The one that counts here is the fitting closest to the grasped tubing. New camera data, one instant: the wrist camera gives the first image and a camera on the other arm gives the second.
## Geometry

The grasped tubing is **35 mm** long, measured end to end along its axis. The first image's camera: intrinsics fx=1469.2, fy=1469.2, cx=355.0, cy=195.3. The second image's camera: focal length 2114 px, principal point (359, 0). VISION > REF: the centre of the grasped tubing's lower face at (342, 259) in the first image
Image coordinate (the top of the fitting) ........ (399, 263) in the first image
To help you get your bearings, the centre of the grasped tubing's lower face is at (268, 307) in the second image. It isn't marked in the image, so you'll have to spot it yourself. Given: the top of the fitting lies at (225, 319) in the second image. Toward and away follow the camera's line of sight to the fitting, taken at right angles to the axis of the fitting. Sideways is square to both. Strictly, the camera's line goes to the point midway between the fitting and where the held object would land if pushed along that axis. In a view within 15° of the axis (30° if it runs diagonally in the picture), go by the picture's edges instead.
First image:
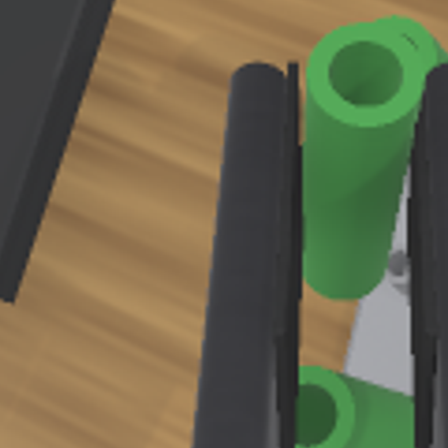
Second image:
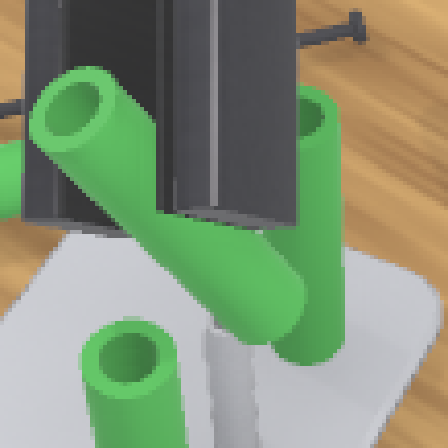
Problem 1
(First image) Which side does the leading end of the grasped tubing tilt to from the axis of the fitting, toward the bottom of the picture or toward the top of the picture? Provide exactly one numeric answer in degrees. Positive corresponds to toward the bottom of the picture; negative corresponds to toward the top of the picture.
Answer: 20.9
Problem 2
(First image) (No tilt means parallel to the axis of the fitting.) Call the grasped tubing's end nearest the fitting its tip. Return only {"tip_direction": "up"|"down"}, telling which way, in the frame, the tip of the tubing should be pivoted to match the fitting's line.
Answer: {"tip_direction": "up"}
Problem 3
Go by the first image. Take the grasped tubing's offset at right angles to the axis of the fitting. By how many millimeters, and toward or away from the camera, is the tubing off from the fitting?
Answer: 3.8 mm away from the camera.
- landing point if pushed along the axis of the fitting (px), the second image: (269, 328)
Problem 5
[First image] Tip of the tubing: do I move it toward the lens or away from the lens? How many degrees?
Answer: Toward the lens, 14.7°
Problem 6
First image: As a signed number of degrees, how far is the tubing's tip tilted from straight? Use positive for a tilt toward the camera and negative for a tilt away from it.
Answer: -14.7°
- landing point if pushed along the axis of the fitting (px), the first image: (355, 266)
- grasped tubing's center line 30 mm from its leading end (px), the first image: (361, 109)
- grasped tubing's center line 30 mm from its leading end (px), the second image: (105, 142)
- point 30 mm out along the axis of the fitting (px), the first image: (274, 191)
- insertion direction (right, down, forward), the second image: [0.01, 0.71, 0.71]
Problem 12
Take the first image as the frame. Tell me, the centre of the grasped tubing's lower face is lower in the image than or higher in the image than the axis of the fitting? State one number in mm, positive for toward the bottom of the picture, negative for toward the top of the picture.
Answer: 2.2
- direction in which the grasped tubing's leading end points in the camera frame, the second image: [0.43, 0.57, 0.70]
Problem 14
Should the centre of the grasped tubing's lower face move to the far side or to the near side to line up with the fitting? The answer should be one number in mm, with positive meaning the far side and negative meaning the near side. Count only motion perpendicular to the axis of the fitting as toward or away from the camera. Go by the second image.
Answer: 1.5
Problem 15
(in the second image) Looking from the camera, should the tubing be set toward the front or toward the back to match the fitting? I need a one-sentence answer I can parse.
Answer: It should be set toward the back.
